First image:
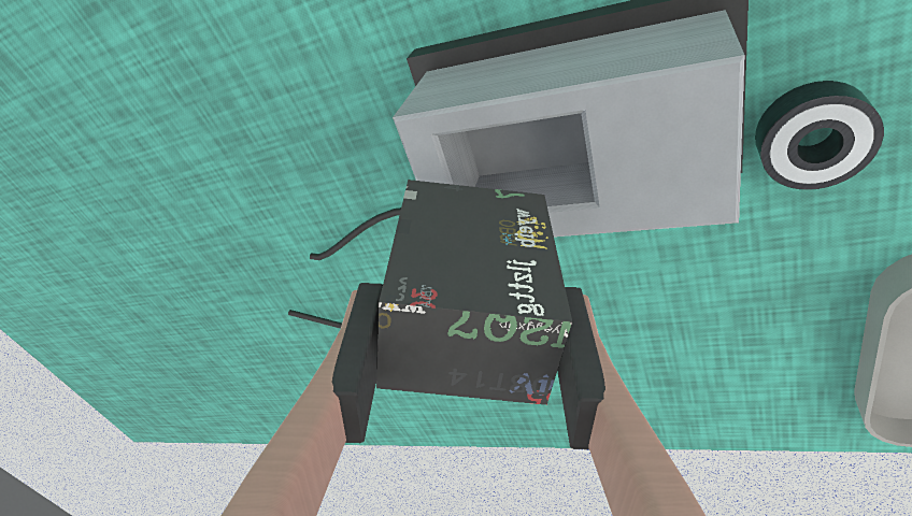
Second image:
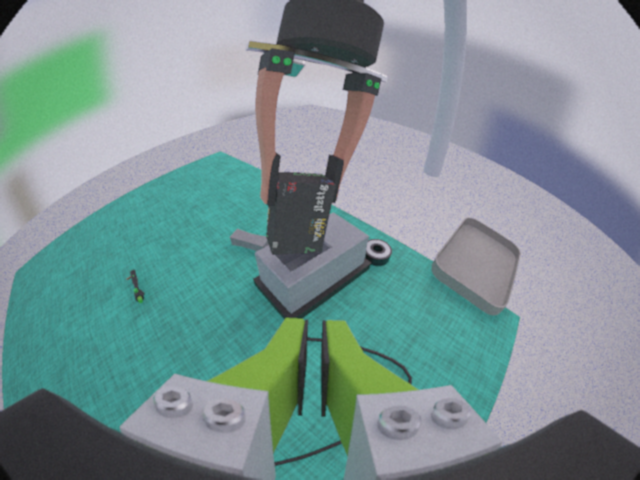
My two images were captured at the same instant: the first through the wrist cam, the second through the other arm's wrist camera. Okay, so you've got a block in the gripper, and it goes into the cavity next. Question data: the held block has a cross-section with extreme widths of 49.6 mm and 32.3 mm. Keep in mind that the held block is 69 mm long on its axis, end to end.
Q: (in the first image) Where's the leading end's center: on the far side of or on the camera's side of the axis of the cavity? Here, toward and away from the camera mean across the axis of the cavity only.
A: far side

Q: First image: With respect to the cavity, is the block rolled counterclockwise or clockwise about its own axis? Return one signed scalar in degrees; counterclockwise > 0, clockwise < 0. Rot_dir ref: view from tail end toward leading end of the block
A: -22

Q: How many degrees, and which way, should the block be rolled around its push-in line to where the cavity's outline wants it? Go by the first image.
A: 22° counterclockwise.

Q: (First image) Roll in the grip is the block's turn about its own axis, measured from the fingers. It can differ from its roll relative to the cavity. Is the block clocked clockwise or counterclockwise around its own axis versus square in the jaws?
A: clockwise

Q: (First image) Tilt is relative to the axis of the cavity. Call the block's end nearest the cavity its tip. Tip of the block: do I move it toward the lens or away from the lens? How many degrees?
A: Toward the lens, 9°

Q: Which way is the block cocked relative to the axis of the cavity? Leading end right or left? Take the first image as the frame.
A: left

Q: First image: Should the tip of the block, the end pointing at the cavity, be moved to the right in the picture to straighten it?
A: Yes
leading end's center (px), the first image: (471,225)
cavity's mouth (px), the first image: (515,171)
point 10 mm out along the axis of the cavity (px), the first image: (511,185)
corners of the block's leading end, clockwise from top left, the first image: (408,179), (544,194), (528,266), (403,253)
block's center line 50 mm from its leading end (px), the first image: (469,310)
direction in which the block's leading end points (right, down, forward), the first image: [0.03, -0.57, 0.82]
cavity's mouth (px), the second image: (300,248)
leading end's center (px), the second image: (293,244)
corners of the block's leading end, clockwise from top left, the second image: (265,237), (311,235), (321,251), (272,255)
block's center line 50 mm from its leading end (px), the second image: (299,197)
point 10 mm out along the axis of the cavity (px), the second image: (300,242)
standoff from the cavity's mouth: 21.7 mm
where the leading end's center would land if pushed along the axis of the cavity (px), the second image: (294,259)
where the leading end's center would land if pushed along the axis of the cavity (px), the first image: (483,193)
